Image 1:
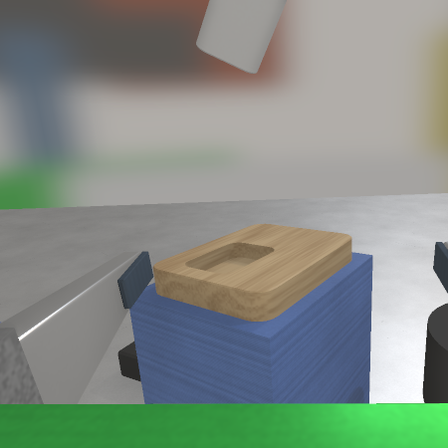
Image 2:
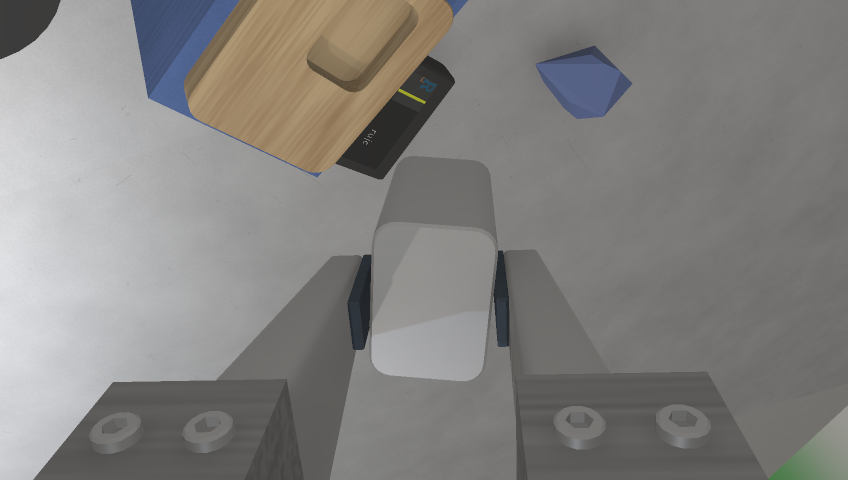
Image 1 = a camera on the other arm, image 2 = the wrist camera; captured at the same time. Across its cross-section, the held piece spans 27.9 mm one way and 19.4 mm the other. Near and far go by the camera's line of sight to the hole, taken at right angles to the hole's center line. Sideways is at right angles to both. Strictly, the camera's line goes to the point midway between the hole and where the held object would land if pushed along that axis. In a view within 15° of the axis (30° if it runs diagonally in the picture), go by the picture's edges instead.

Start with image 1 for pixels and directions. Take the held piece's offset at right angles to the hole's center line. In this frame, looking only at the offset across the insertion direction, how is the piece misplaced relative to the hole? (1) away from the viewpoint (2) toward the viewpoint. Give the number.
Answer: 1
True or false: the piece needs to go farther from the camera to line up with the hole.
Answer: False
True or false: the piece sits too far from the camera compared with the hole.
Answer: True
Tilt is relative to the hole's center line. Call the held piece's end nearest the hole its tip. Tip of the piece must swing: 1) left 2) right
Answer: 2
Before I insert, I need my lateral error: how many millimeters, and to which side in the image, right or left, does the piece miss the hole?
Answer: 5 mm, right
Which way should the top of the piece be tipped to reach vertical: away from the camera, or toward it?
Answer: away
